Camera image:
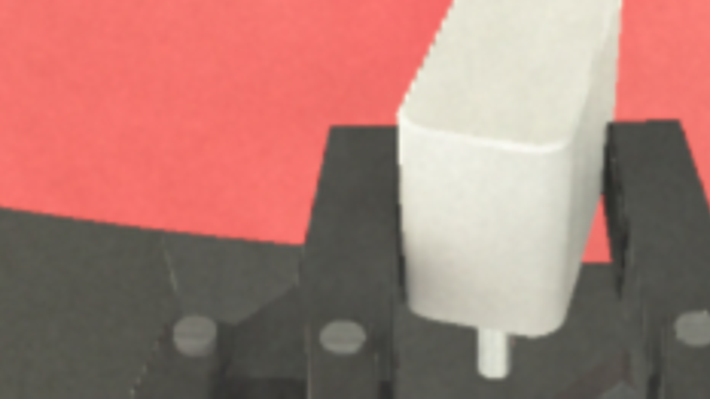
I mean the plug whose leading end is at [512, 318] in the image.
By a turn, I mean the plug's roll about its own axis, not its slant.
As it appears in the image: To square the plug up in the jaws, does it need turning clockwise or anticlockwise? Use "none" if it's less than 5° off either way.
anticlockwise

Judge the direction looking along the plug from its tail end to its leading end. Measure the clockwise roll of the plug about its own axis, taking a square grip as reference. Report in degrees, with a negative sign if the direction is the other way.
+15.8
